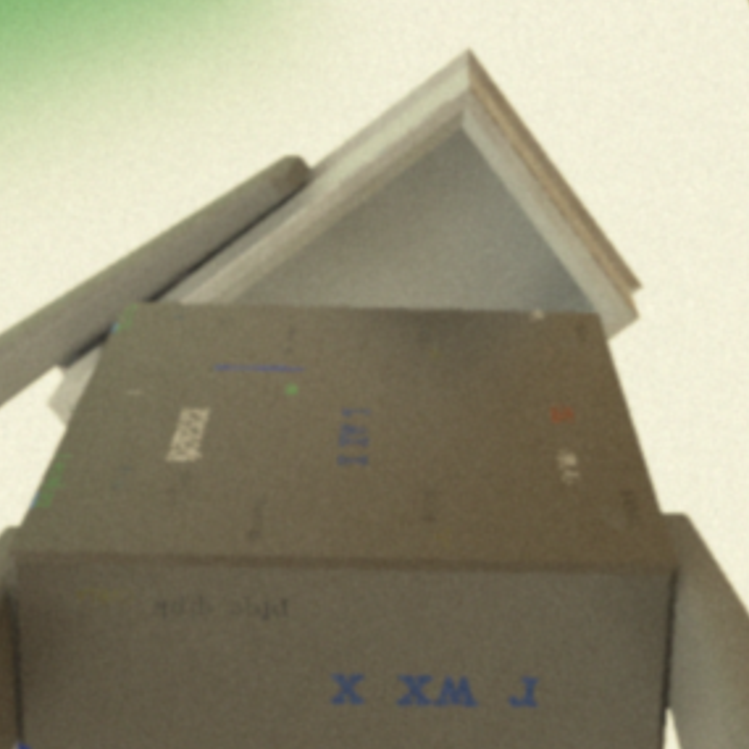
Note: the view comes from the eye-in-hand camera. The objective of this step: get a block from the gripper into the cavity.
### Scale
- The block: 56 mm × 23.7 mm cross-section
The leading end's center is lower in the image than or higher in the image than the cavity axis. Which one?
Higher
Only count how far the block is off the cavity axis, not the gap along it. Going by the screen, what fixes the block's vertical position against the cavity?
Bring it lower
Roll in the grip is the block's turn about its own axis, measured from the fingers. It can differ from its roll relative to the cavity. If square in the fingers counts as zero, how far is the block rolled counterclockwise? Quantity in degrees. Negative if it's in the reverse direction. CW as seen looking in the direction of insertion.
-2
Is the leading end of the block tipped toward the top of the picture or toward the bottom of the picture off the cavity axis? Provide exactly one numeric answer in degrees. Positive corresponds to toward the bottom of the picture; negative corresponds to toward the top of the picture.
-2
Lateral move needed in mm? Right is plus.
-3.6 mm
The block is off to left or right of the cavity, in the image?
Right
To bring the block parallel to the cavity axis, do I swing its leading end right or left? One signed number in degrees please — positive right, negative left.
1
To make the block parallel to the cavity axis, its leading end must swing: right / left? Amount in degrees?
Right, 1°
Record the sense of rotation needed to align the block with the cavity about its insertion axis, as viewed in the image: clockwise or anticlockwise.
anticlockwise
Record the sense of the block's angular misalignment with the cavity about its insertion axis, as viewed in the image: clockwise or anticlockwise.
clockwise
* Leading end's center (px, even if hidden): x=361, y=401
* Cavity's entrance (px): x=341, y=362
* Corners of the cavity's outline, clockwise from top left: x=88, y=411, x=462, y=128, x=597, y=312, x=228, y=579
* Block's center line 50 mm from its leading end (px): x=351, y=549
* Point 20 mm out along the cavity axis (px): x=334, y=402
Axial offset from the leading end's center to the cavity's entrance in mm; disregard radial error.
Unclear when looking along the axis: roughly 19 to 49 mm. A look from the side would help.
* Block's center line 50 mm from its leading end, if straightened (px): x=344, y=535
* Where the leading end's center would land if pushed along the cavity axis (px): x=368, y=347
